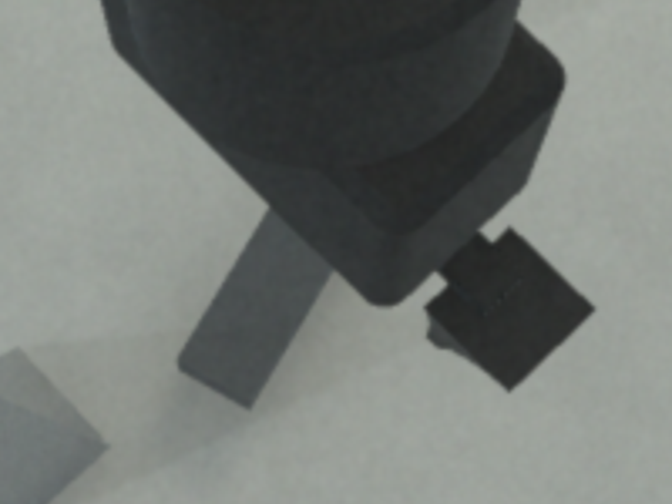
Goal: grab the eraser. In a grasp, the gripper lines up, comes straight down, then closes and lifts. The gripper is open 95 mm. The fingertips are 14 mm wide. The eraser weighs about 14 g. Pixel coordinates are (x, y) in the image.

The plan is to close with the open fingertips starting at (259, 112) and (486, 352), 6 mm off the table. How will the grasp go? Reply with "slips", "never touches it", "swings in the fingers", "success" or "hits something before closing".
slips
